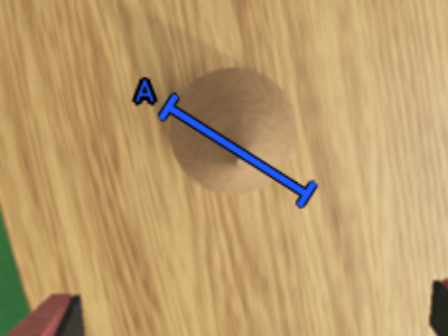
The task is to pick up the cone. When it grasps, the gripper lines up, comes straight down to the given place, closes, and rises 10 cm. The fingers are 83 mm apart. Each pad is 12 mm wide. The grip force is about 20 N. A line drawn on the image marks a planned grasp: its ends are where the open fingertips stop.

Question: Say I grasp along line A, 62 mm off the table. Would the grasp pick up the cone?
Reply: Yes.
